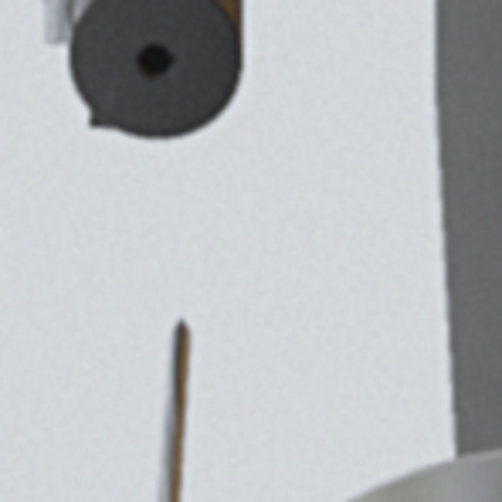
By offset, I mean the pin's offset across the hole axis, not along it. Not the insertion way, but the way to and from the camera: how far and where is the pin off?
12.7 mm too far from the camera
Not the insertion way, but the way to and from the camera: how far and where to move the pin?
12.7 mm closer to the camera
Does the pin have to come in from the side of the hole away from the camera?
Yes
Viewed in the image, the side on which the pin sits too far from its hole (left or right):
Right
